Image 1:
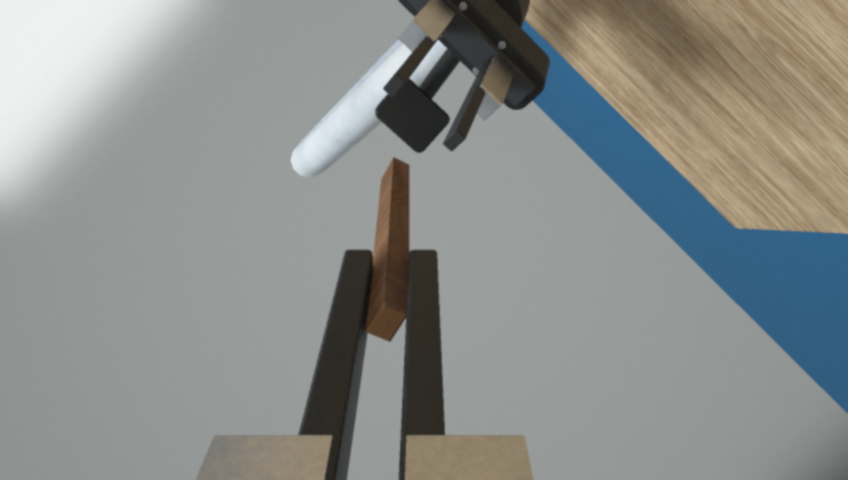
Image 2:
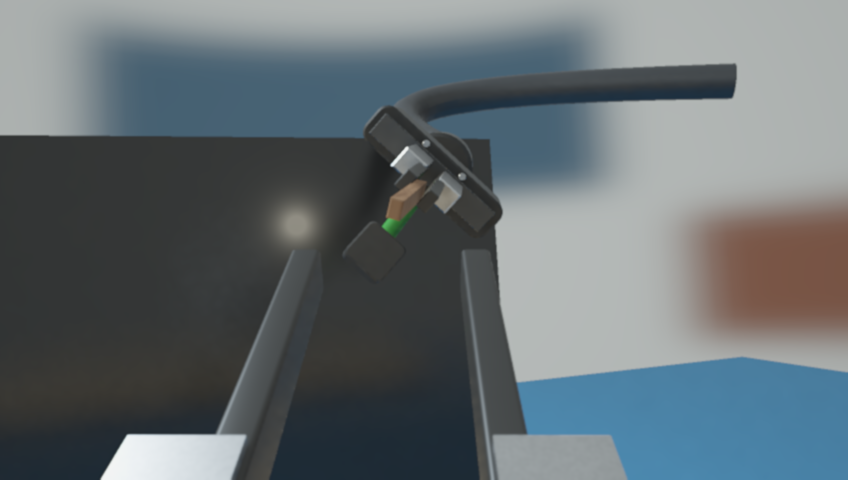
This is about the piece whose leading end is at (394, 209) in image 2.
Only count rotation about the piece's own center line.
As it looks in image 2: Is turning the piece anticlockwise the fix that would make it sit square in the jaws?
no
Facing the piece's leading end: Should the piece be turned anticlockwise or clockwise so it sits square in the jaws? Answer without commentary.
clockwise
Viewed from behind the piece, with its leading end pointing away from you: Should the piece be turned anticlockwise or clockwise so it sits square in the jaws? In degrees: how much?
28.5 deg anticlockwise
